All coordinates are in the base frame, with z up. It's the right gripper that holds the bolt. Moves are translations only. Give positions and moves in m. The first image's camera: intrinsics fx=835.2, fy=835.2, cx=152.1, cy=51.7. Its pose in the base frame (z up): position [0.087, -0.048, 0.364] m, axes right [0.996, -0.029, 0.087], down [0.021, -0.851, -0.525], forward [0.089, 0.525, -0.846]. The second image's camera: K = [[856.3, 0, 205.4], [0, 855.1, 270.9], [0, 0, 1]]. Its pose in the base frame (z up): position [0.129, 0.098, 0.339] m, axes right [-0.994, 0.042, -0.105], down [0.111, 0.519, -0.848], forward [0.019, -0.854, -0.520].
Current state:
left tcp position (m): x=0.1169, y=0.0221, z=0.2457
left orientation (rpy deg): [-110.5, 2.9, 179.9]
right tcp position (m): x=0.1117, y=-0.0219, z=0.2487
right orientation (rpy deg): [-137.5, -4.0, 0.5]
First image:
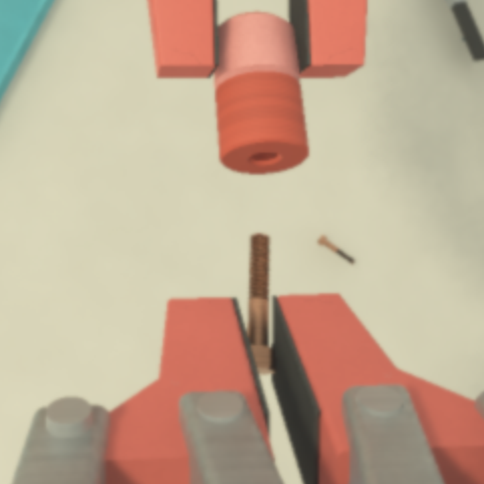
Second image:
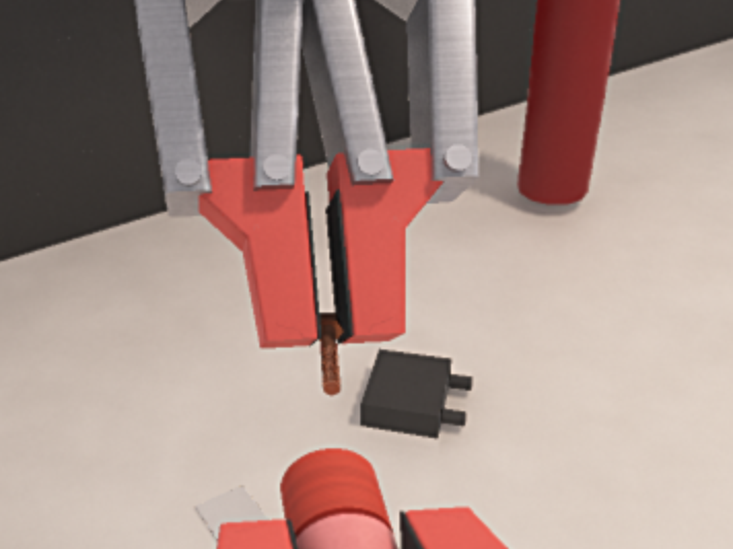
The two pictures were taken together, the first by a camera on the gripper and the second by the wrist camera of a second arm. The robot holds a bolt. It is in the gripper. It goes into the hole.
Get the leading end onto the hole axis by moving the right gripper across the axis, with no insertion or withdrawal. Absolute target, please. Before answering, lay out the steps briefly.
Now at x=0.1117, y=-0.0219, z=0.2487
Move by x=0.0032, y=0.0002, z=-0.0060
x: 0.1117 + 0.0032 = 0.1149
y: -0.0219 + 0.0002 = -0.0217
z: 0.2487 - 0.0060 = 0.2427
Answer: x=0.1149, y=-0.0217, z=0.2427
